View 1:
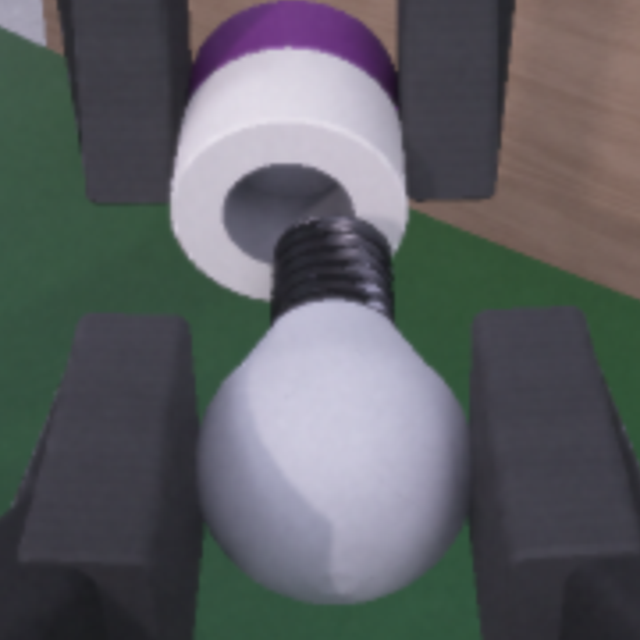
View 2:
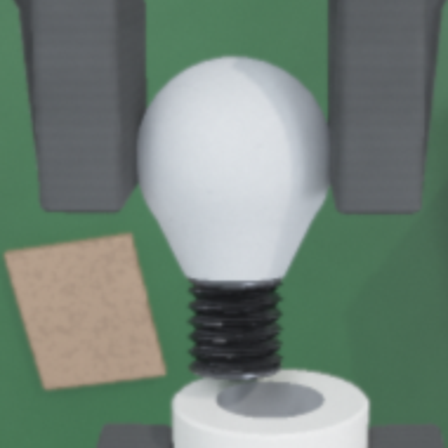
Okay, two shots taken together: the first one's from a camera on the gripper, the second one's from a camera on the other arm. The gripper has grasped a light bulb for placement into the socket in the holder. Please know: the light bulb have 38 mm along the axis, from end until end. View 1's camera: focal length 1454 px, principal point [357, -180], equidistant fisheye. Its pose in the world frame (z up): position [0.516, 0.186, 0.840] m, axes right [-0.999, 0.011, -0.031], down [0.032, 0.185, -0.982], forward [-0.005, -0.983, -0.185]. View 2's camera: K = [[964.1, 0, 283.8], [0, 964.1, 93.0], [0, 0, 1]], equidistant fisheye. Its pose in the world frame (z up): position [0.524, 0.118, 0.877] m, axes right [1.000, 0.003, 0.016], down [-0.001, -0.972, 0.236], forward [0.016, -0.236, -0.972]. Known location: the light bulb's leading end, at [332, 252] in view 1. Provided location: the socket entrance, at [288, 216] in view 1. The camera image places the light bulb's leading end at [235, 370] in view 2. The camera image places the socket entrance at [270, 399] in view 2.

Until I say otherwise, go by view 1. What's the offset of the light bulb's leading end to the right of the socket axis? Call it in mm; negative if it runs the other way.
+4
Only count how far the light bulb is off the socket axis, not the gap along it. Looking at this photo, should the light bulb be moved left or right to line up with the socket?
It should be moved left.
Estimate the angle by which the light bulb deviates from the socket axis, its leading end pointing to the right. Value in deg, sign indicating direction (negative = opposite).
0
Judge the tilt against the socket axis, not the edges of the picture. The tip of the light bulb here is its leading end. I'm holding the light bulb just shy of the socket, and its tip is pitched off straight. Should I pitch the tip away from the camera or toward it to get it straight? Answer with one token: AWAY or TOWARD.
AWAY
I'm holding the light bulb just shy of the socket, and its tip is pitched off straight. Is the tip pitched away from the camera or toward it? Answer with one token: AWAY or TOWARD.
TOWARD
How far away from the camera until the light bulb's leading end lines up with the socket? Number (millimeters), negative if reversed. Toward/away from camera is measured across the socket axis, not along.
-2
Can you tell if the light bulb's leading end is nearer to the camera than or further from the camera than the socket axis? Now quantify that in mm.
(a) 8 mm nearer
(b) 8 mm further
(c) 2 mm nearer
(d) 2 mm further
d
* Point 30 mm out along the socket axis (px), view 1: [280, 432]
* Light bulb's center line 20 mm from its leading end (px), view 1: [333, 410]
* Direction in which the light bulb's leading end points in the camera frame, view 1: [-0.02, -0.48, 0.88]
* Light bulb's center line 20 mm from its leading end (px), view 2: [234, 209]
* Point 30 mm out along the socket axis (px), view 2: [269, 154]
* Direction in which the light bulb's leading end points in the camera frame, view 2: [0.00, 1.00, -0.07]
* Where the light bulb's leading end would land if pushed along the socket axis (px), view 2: [235, 392]
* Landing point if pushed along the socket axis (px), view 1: [332, 235]
